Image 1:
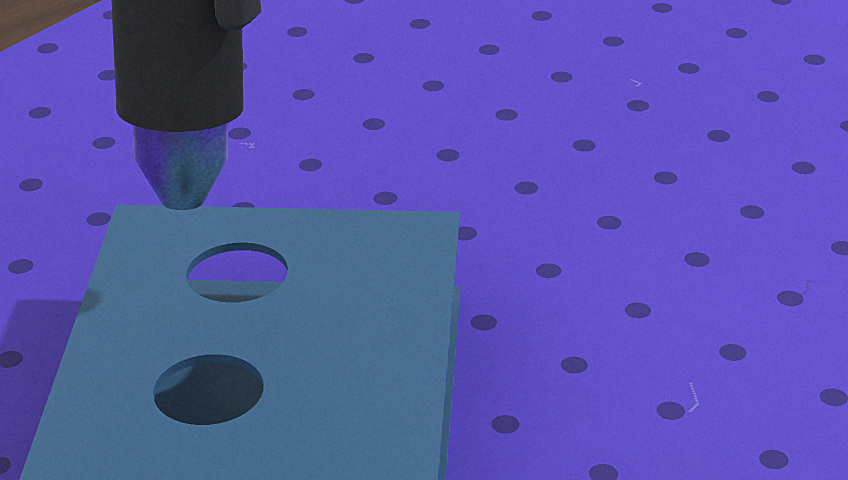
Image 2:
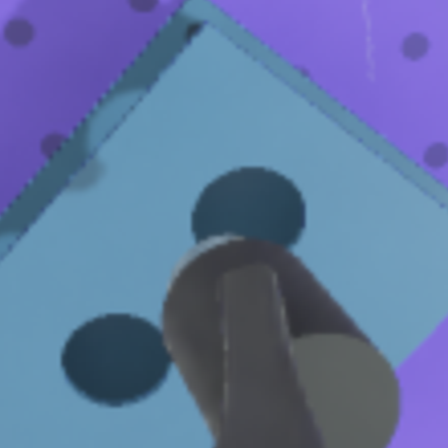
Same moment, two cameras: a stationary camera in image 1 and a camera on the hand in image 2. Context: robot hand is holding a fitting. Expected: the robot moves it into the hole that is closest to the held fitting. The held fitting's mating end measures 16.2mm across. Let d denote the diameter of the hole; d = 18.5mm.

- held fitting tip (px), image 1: (182, 201)
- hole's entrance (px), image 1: (237, 271)
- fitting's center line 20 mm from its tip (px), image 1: (179, 94)
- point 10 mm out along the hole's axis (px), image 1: (232, 226)
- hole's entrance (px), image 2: (249, 219)
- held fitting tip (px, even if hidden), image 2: (208, 266)
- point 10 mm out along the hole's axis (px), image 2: (258, 248)
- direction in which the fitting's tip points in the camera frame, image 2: [-0.18, -0.14, 0.97]
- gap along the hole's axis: 18 mm
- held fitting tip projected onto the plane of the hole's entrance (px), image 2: (195, 212)
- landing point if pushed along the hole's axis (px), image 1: (192, 284)

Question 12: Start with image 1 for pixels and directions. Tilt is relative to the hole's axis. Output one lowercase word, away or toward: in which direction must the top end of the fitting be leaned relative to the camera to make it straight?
toward

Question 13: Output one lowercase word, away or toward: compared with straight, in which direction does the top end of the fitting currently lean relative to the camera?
away

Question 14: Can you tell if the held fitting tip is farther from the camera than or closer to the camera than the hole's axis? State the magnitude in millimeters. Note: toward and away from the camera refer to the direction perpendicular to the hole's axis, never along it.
3 mm closer

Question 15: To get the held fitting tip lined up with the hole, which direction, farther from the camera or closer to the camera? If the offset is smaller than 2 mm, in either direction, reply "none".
farther

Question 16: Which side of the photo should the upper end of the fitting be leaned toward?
The left.
